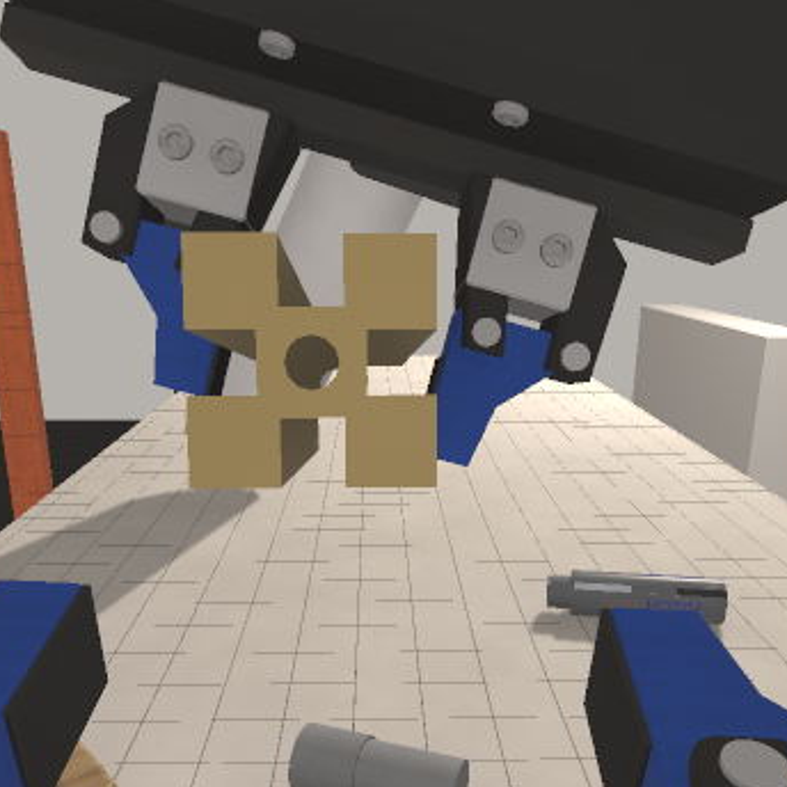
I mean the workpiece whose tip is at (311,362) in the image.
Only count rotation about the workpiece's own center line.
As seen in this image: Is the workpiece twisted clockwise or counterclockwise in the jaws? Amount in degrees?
counterclockwise, 15°
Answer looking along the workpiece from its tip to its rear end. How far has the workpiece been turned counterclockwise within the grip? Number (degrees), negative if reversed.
+15
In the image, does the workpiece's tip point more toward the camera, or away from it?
toward
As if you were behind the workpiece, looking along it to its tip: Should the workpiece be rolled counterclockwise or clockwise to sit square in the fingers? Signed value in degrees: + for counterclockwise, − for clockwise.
+15
